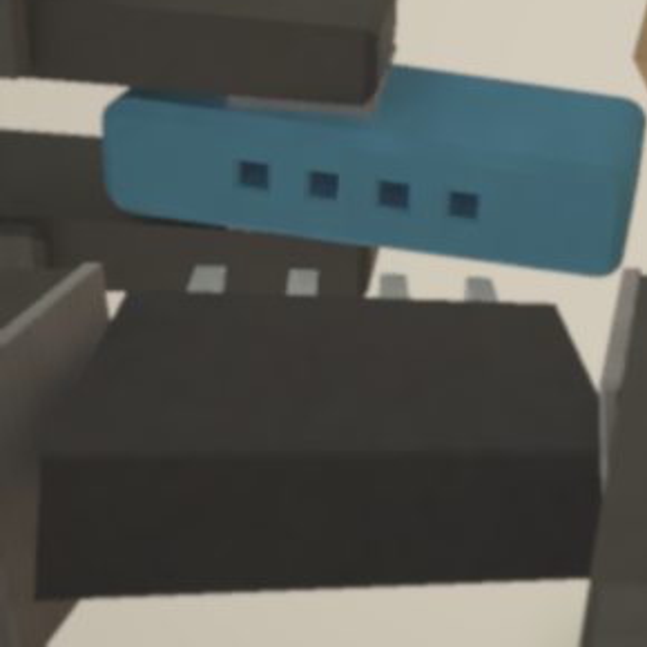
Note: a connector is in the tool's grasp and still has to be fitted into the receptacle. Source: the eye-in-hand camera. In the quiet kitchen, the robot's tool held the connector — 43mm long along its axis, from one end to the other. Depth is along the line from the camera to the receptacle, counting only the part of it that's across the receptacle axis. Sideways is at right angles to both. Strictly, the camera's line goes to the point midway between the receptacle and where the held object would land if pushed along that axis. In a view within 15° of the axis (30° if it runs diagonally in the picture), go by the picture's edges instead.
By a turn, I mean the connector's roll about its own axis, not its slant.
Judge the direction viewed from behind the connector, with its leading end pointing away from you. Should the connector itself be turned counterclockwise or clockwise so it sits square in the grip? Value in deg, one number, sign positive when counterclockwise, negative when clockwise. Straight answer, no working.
8

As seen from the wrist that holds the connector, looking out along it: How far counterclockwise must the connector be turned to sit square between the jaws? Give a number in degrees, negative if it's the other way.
8

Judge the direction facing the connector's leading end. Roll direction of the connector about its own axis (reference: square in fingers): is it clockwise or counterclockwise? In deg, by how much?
8 degrees counterclockwise

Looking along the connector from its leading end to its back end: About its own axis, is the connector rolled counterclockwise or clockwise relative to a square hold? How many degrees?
8 degrees counterclockwise
